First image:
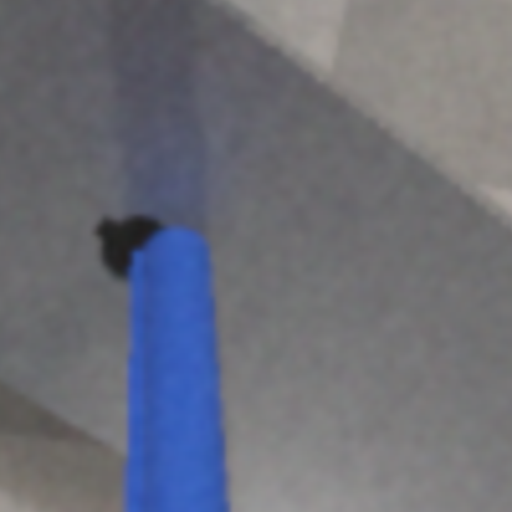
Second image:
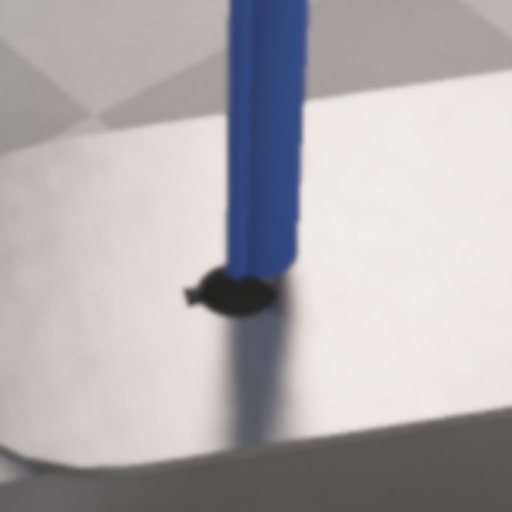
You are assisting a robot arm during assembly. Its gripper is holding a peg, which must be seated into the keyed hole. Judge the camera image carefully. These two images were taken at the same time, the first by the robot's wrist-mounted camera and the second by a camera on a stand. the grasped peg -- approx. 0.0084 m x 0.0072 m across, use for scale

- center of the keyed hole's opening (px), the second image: x=237, y=289
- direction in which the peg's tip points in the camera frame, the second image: [0.01, 0.57, 0.82]
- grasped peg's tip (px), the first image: x=177, y=257
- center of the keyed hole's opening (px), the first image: x=138, y=251
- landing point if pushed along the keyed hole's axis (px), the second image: x=264, y=268
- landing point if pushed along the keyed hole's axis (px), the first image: x=176, y=250
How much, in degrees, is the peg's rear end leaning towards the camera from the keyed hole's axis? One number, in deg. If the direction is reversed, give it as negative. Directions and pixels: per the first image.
-3.0
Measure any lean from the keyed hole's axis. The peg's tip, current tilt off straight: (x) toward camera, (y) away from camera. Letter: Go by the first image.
x
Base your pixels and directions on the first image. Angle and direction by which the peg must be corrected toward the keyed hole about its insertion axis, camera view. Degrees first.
35.4° clockwise
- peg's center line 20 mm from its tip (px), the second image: x=268, y=94
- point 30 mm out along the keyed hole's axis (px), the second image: x=227, y=43
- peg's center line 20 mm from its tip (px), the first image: x=179, y=348
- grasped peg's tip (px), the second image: x=263, y=252
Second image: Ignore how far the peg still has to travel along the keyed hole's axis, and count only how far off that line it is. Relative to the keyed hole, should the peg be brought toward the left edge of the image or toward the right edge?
It should be brought toward the left edge.
